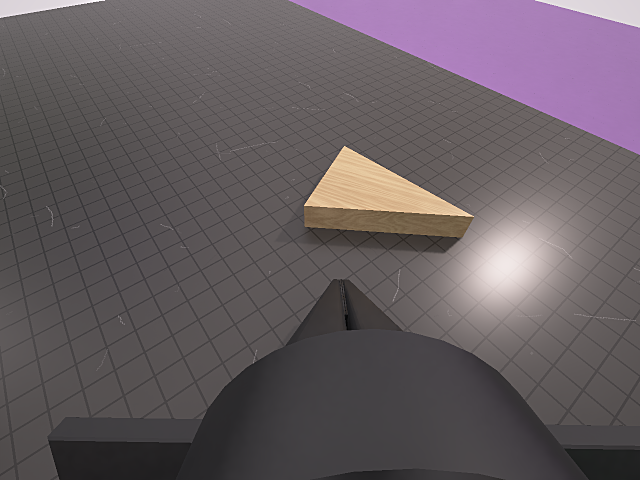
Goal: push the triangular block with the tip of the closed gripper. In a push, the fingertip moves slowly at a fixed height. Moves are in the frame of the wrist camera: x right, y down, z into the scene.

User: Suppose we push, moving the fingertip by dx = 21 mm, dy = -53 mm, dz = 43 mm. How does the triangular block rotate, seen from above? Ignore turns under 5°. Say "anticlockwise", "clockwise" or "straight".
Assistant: straight

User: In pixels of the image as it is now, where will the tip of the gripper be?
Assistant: (370, 196)

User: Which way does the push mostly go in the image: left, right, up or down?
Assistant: up

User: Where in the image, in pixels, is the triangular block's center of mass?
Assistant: (369, 197)

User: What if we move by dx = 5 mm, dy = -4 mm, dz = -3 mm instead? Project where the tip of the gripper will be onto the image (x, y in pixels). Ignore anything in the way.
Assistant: (351, 286)
